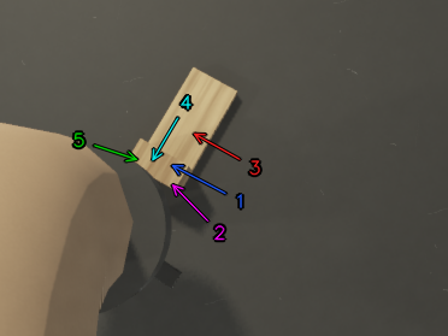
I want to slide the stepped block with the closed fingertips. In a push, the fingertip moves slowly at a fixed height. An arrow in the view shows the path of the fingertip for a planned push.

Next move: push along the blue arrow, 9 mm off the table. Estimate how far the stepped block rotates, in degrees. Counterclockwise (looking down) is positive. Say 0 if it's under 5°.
-28
